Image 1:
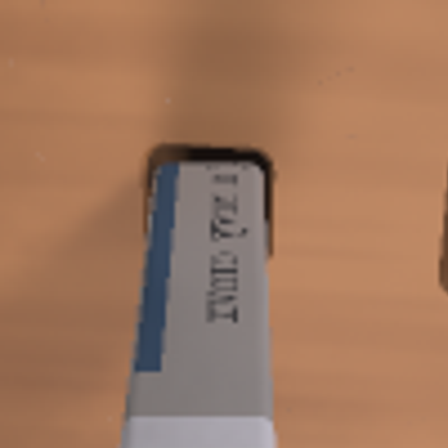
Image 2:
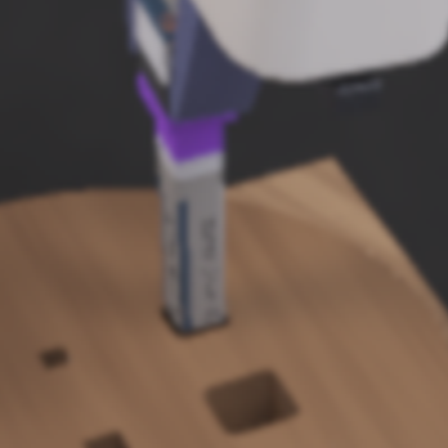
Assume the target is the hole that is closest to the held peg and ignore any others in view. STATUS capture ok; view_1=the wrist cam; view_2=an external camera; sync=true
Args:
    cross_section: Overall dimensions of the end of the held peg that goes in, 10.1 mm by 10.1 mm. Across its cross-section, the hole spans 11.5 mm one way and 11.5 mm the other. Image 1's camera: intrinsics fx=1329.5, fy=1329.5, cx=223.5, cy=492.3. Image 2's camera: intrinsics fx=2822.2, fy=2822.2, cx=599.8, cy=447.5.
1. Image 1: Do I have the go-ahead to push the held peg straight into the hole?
No. Swing the held peg's back end 7° left and 3° to the far side, pivoting on its tip. Then guide it straight in.
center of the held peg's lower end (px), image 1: (208, 215)
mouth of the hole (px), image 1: (208, 207)
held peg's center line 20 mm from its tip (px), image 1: (204, 317)
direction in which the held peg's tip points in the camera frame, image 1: [0.01, -0.59, 0.81]
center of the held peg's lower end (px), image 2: (195, 309)
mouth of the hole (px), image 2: (194, 315)
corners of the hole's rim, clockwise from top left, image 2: (158, 307), (210, 291), (231, 323), (178, 339)
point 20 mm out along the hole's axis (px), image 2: (186, 239)
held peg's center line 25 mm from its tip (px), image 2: (192, 222)
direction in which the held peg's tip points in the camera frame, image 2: [-0.09, 0.65, 0.75]
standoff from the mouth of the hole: 1.9 mm
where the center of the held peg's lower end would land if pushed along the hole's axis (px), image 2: (195, 316)
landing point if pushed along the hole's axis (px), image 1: (211, 207)

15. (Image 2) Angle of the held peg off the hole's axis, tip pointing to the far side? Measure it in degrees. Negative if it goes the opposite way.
7

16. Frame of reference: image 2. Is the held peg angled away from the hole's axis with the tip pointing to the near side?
no
